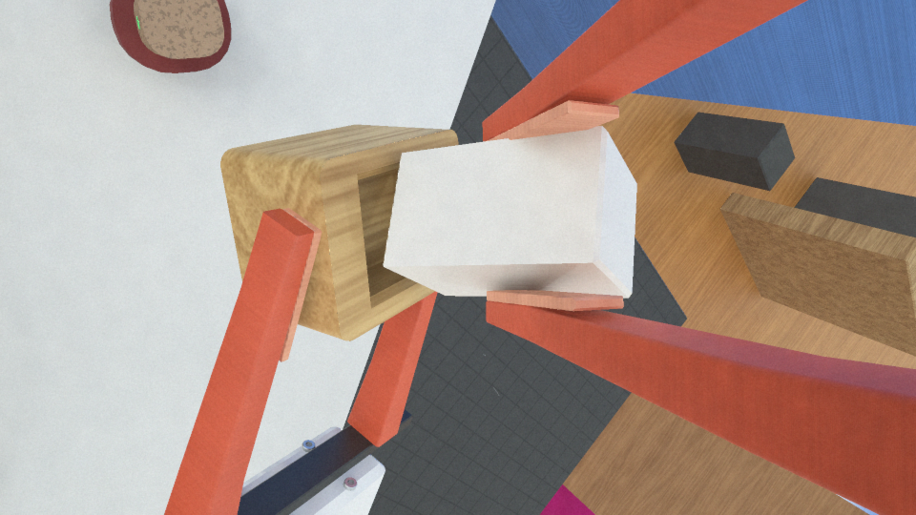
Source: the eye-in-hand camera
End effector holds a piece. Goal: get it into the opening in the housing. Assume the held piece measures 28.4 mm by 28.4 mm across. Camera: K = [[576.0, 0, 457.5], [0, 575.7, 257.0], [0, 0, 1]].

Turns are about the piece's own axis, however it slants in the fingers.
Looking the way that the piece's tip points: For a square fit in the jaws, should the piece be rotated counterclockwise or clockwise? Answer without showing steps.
counterclockwise

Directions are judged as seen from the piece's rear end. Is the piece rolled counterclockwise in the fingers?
no

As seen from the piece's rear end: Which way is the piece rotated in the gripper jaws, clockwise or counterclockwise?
clockwise

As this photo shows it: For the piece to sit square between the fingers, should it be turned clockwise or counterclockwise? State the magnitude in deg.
17 degrees counterclockwise

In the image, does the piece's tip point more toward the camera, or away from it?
away
